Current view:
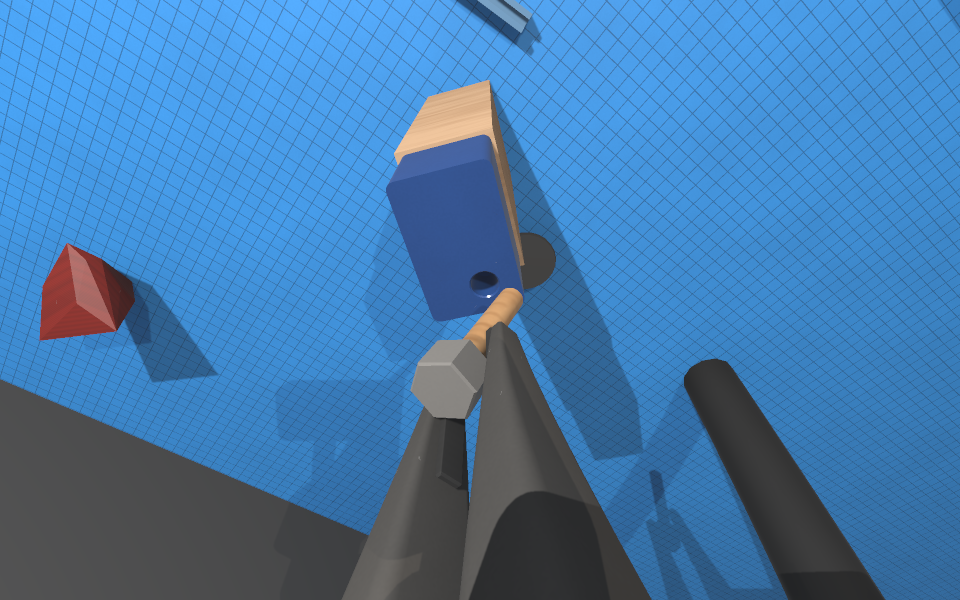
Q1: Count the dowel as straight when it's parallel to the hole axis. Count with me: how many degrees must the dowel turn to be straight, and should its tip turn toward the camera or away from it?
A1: 7 degrees, toward the camera.

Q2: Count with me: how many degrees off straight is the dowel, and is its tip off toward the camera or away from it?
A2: 7 degrees, away from the camera.

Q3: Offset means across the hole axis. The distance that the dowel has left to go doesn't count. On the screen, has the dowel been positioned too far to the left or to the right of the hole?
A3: It has been positioned too far to the right.

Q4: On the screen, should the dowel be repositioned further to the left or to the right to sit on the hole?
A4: It should be repositioned further to the left.

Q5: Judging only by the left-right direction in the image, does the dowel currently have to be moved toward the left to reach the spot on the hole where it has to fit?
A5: Yes

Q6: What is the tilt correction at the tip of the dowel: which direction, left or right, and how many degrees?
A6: Left, 20°

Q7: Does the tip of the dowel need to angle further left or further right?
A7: Further left

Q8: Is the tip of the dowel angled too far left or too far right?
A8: Too far right

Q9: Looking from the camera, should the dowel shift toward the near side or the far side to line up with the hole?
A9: Far side
